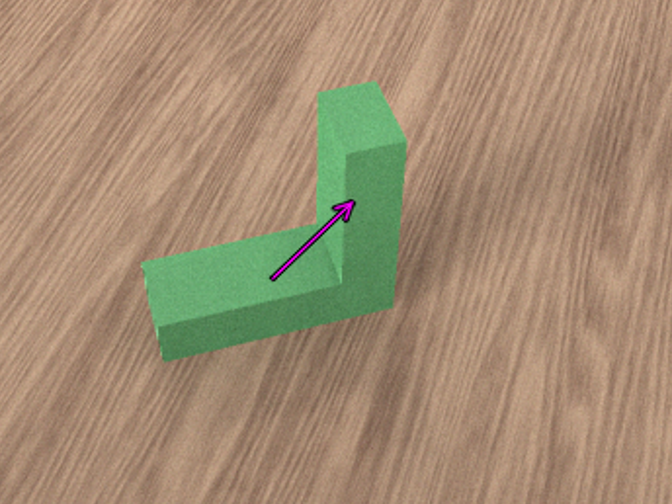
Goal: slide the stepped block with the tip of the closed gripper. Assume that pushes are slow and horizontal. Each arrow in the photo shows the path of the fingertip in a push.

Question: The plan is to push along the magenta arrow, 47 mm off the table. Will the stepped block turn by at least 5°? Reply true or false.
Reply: true
